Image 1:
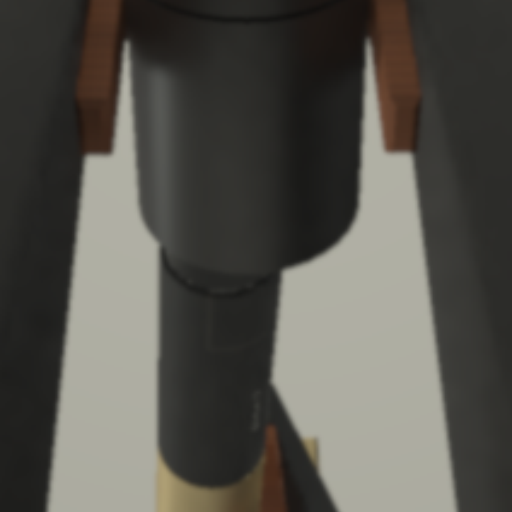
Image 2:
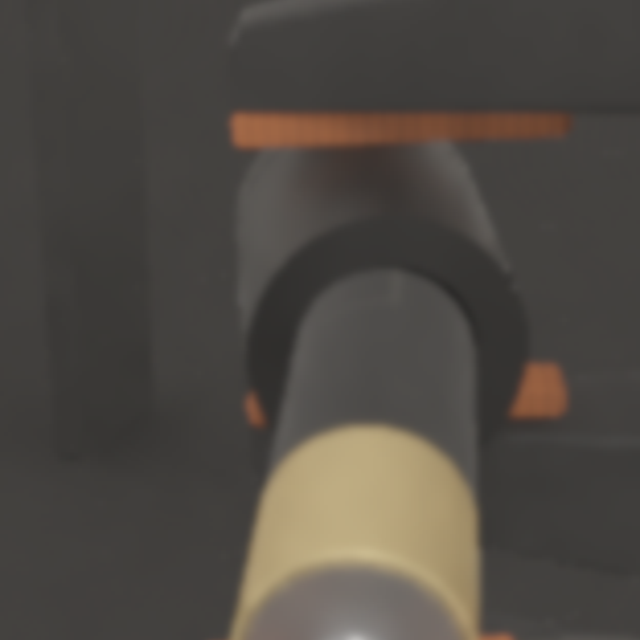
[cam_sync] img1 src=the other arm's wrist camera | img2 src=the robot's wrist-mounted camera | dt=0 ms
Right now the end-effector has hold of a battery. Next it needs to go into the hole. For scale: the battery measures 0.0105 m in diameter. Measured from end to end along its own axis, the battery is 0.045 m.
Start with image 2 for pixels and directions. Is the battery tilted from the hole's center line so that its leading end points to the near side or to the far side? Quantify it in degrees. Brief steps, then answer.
Leading end at (385, 353)
30 mm back along its center line: (366, 543)
If it were straight, that would be at (437, 573)
The difference has a component of 43.0 px to the near side
At about 18.76 px/mm, that's 43.0 / 18.76 = 2.3 mm
Its back end leans asin(2.3 / 30) = 4° that way, so its leading end points to the far side
Answer: Far side, 4 degrees

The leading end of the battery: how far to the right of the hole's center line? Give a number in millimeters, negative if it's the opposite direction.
-0.2

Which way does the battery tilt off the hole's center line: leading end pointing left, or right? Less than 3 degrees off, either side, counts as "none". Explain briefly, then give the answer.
Leading end at (385, 353)
30 mm back along its center line: (366, 543)
If it were straight, that would be at (437, 573)
The difference has a component of 61.8 px left
At about 20.97 px/mm, that's 61.8 / 20.97 = 2.9 mm
Its back end leans asin(2.9 / 30) = 6° that way, so its leading end points right
Answer: Right

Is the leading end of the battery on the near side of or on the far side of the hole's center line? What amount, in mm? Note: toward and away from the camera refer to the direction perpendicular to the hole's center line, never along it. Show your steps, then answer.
Image 2: leading end at (385, 353), hole at (388, 354)
Image 1: leading end at (222, 243), hole at (249, 194)
Let g be the gap along the axis, d the offset away from image 2's camera, and s the offset to the right in image 2
s ≈ -0.2 mm
In image 2 it looks -0.1 mm out along the axis: 0.36 g + 0.93 d = -0.1
In image 1 it looks 4.0 mm out along the axis: 0.75 g + 0.13 d + 0.65 s = 4.0
Solving: g = 5.9 mm, d = -2.4 mm
Answer: Near side, 2.4 mm
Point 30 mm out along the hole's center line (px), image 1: (251, 443)
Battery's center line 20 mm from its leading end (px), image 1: (214, 387)
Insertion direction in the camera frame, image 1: [-0.01, -0.86, -0.51]
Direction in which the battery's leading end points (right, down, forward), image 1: [0.05, -0.79, -0.61]
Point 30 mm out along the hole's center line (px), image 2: (437, 561)
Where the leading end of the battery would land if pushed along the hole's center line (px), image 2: (377, 320)
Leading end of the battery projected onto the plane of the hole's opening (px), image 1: (220, 189)
